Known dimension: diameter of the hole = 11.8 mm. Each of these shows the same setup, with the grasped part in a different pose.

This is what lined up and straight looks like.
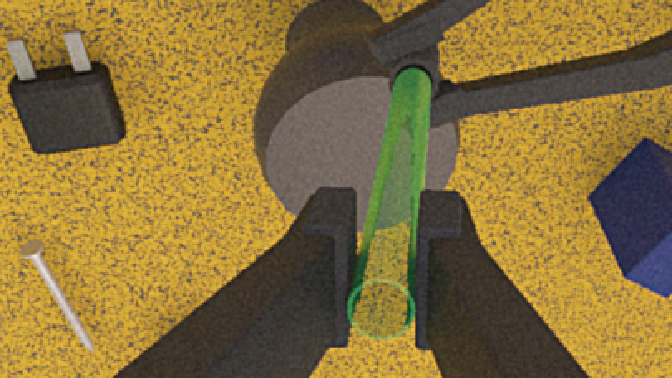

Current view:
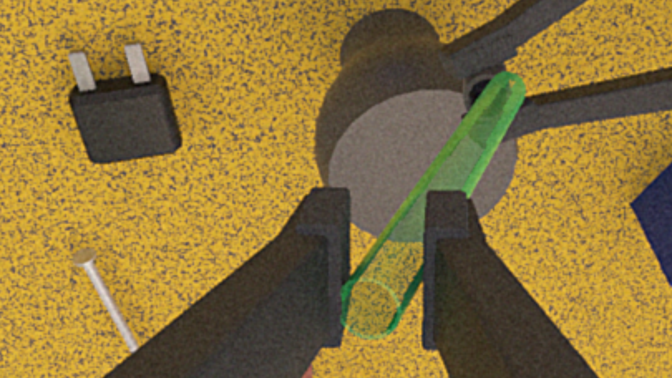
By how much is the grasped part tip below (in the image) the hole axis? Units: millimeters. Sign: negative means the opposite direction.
-5.1
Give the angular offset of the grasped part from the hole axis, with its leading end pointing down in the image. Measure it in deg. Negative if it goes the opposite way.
0
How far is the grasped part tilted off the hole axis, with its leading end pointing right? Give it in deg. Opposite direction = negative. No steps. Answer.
11
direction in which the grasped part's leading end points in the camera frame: [0.20, -0.39, 0.90]
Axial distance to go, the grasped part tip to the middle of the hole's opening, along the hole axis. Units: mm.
Can't tell exactly from nearly end-on: roughly 0 to 29 mm. A side view would settle it.
